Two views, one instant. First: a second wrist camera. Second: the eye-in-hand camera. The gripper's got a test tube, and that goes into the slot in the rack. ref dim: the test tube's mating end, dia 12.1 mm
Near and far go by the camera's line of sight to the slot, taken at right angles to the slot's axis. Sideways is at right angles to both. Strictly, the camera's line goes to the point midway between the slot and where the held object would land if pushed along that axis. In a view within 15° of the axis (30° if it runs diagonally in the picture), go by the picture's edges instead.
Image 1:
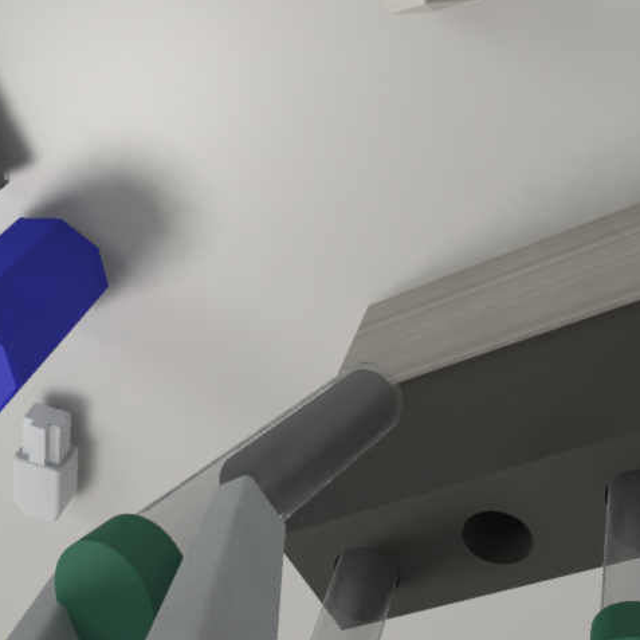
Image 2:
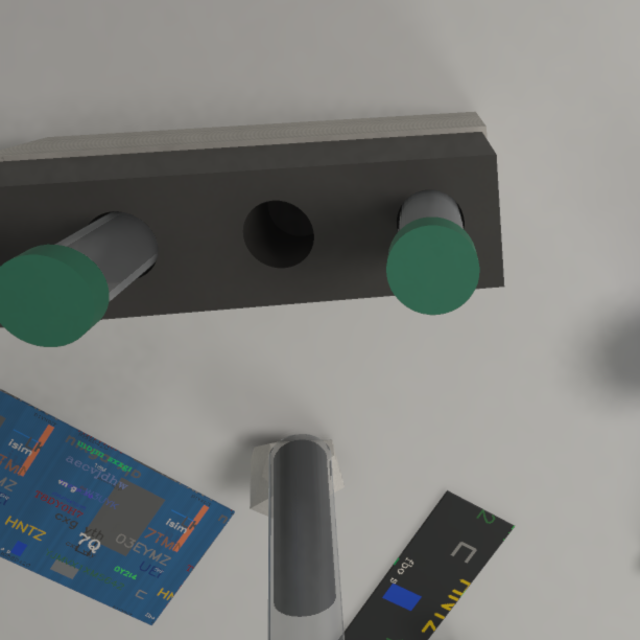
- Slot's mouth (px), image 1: (497, 537)
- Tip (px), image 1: (373, 395)
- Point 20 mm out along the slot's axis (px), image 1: (480, 629)
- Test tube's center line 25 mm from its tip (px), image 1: (287, 461)
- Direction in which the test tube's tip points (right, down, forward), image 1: [0.43, -0.15, 0.89]
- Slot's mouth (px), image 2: (278, 234)
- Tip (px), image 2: (300, 452)
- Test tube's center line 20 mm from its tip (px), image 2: (302, 533)
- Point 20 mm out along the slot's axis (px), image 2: (259, 261)
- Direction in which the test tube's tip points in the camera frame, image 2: [-0.23, -0.65, 0.72]
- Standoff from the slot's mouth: 9 mm
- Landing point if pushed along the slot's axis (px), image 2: (306, 431)
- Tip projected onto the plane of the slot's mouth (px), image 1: (387, 360)
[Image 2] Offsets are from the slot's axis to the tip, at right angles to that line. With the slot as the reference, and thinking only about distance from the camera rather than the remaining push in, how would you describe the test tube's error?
Further from the camera than the target
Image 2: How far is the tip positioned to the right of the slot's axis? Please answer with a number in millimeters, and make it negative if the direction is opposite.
20
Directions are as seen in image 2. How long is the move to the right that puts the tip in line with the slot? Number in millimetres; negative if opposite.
-20
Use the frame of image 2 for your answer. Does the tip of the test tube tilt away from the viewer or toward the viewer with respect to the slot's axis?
Toward
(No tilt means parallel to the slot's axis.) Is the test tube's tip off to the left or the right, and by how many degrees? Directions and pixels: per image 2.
The left, 15°
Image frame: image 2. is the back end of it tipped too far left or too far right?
right
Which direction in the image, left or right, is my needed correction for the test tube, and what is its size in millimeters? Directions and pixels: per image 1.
Right, 27 mm
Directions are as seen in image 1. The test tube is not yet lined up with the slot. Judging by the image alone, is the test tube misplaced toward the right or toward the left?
Toward the left
